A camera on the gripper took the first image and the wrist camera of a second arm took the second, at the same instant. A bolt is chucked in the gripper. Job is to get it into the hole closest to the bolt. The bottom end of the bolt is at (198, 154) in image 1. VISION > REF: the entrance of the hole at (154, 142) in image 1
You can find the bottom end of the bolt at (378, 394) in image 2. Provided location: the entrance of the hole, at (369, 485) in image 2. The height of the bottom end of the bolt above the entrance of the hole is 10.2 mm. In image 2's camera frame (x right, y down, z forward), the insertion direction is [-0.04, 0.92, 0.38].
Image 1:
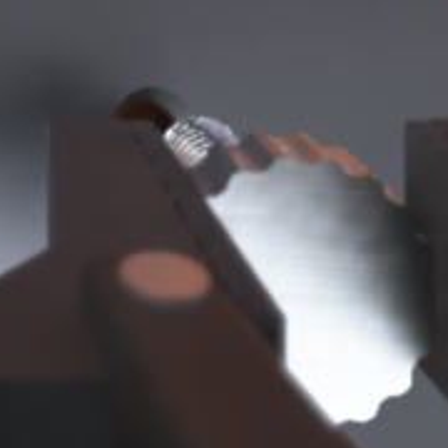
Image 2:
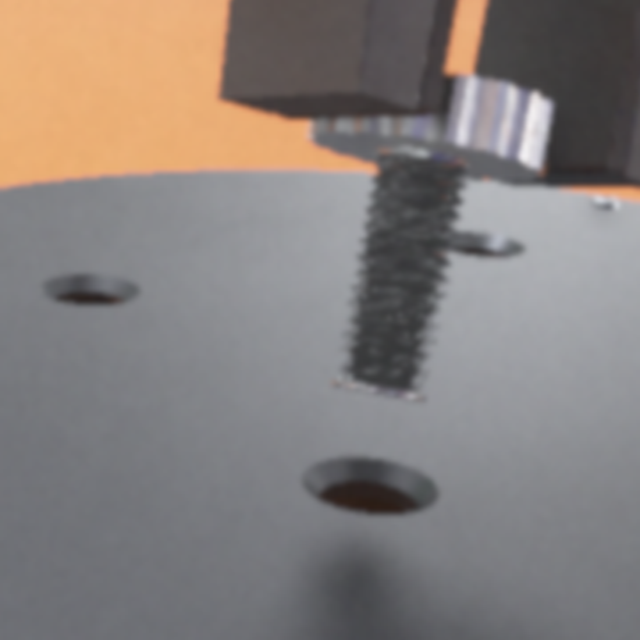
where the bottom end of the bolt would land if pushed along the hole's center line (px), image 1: (155, 143)
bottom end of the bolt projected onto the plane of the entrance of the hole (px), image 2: (368, 484)

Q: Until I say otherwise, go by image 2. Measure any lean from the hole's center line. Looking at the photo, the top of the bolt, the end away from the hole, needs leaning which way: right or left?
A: left

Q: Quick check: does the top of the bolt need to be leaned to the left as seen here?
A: Yes.
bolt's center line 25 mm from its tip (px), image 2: (424, 151)
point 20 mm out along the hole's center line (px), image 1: (247, 165)
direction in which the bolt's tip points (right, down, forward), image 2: [-0.18, 0.98, 0.03]

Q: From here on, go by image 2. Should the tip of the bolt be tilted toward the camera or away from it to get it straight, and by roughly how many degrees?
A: Away from the camera, 21°

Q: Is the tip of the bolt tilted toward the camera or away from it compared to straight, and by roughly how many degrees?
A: Toward the camera, 21°
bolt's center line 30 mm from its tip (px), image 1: (298, 290)
